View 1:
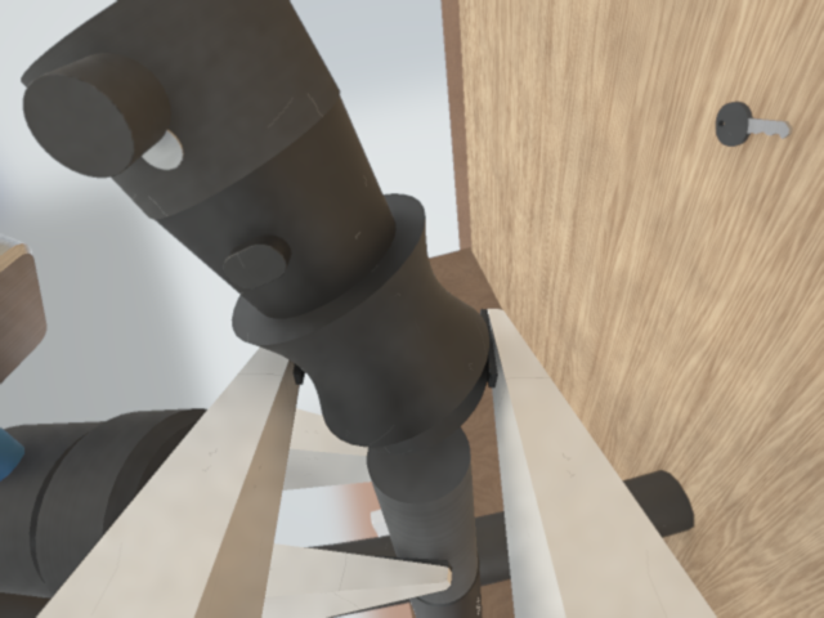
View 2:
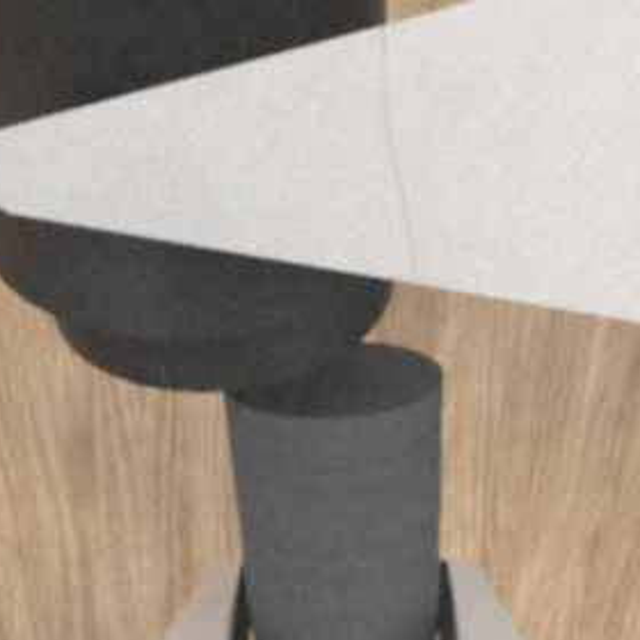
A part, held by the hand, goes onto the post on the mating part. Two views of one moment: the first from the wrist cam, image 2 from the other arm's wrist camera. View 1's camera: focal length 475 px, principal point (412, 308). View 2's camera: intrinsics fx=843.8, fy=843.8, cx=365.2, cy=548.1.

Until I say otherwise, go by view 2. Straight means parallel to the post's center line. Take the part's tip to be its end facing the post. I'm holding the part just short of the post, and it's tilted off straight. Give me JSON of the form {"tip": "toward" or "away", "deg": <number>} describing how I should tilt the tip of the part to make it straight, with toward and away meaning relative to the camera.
{"tip": "toward", "deg": 20}
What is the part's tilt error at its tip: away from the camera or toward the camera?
The tip is off by 20° away from the camera.
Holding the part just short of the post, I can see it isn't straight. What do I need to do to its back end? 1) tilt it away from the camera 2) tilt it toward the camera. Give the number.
1
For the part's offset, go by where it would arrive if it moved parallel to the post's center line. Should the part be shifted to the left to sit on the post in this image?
No
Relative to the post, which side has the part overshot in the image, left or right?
Left
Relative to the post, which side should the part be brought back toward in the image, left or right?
Right
